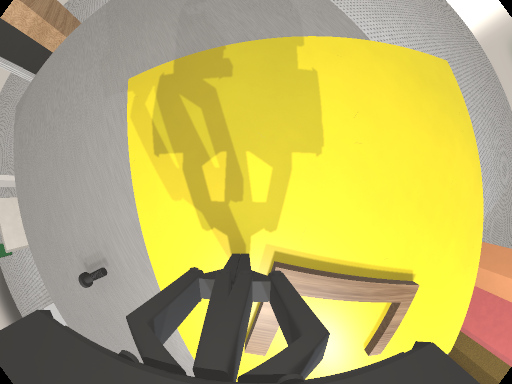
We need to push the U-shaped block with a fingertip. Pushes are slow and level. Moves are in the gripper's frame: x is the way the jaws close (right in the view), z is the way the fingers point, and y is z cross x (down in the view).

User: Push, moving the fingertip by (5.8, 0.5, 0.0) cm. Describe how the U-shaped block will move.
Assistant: It slides, and turns clockwise by about 10° (seen from above).

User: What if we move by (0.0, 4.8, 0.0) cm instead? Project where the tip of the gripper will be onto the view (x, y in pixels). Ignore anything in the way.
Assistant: (241, 317)
